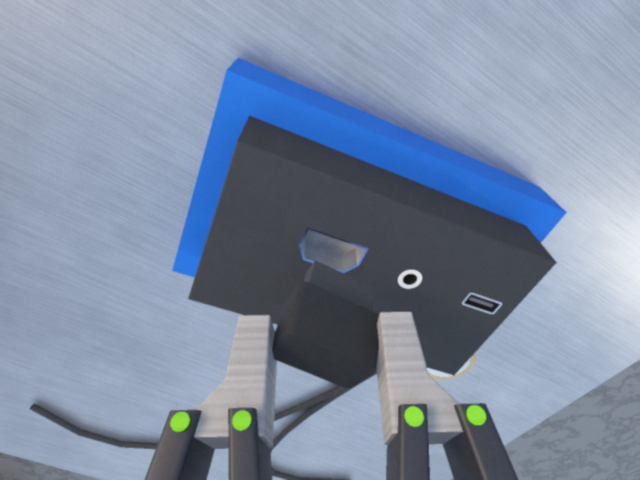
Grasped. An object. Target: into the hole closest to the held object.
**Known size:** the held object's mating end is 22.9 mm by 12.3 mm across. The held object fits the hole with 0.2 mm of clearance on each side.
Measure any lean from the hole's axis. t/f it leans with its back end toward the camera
false
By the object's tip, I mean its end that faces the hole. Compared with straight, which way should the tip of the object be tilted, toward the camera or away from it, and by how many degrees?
Away from the camera, 12°
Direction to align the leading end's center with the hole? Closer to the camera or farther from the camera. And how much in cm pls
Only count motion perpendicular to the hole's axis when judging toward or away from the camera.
closer, 0.06 cm
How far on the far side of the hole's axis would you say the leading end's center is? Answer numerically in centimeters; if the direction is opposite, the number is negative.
0.06
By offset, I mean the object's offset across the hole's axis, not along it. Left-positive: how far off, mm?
-1.8 mm
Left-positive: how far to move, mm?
1.8 mm
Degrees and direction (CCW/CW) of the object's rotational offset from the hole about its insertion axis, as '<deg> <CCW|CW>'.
4 CW
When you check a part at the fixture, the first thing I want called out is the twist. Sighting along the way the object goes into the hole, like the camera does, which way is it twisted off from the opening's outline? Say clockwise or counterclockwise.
clockwise
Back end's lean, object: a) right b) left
b
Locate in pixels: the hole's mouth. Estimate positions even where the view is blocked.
(330, 252)
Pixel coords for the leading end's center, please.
(337, 282)
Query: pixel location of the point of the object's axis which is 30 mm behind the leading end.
(320, 363)
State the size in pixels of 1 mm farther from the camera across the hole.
2.2
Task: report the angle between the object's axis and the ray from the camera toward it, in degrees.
53°
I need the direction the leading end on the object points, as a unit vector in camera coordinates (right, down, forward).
[0.20, -0.71, 0.68]
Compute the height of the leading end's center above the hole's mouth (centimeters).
1.75 cm
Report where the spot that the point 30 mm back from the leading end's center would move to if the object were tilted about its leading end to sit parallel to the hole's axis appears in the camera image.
(342, 350)
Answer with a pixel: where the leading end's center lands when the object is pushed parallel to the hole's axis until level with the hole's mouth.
(335, 253)
